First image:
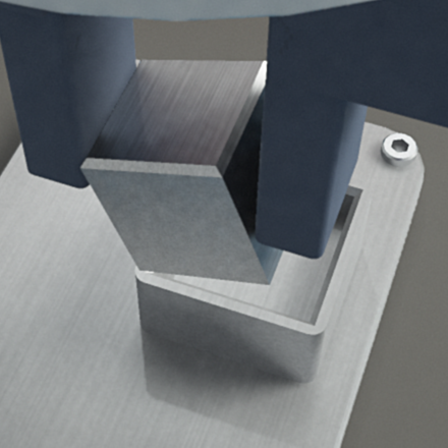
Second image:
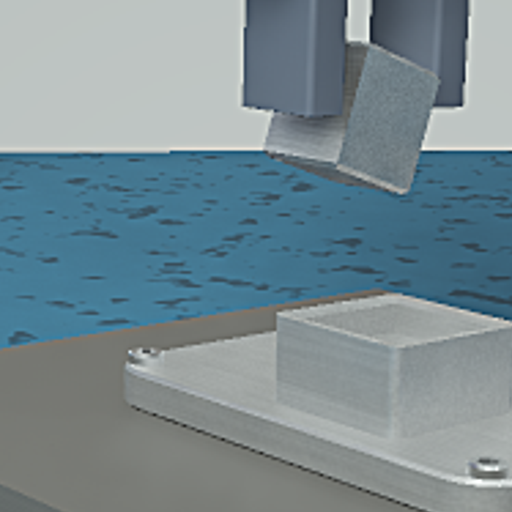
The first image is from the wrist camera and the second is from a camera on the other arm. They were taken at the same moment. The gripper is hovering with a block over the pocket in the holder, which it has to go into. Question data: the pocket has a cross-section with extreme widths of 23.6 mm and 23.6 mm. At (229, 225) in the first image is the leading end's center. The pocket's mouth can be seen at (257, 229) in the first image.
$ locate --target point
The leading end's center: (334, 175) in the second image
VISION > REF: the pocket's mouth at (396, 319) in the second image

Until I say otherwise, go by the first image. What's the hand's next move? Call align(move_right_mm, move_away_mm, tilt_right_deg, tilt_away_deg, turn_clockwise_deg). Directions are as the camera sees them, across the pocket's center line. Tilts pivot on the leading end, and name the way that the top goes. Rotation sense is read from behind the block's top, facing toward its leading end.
align(3.8, 14.7, 18, -5, 0)
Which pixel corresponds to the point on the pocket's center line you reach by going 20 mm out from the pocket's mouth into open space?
(263, 142)
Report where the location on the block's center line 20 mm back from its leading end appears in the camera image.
(177, 111)
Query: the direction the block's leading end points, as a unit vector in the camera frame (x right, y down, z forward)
[0.29, 0.65, 0.70]
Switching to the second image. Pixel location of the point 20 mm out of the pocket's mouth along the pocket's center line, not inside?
(403, 195)
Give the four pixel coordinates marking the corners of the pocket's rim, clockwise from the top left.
(293, 314), (396, 297), (500, 323), (397, 343)
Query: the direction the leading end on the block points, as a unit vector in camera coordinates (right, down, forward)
[-0.27, 0.96, 0.07]
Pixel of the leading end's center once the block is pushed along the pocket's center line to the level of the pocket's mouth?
(329, 302)
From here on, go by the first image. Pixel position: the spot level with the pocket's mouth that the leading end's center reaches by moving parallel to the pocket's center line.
(226, 313)
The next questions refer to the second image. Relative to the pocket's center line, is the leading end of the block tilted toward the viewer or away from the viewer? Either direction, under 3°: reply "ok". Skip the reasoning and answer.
Toward
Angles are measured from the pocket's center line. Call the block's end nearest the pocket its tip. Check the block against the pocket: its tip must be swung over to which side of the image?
Right
